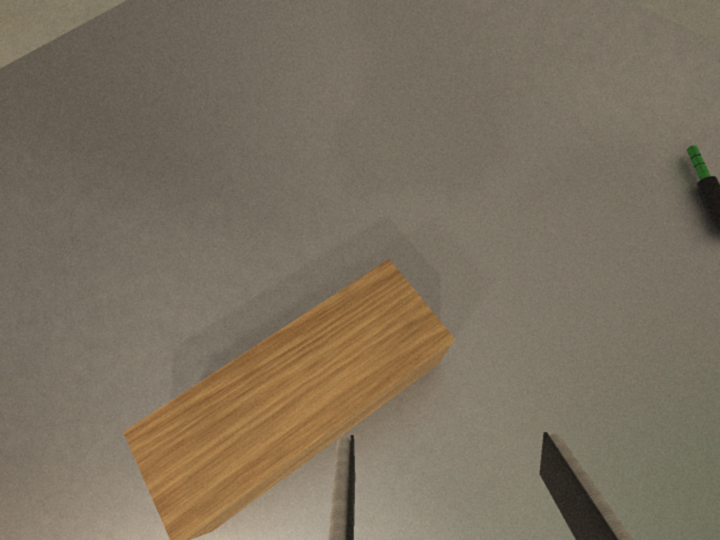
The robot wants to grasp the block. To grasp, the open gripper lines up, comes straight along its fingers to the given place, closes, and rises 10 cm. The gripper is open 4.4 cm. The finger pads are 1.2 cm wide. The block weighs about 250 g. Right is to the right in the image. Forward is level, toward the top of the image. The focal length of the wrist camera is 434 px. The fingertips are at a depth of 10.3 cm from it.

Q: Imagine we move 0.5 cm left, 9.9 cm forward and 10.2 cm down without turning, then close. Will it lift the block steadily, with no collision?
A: No.

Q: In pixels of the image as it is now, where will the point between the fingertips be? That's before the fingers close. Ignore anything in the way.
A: (392, 265)
